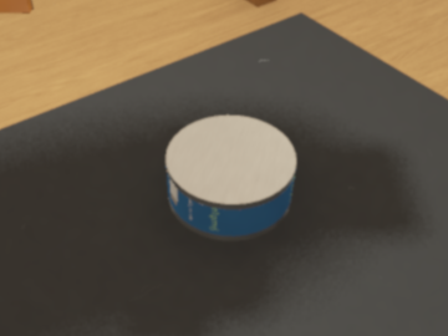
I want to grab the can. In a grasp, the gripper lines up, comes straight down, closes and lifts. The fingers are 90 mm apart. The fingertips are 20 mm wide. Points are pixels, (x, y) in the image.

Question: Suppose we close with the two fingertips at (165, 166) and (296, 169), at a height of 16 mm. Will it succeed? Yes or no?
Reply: Yes
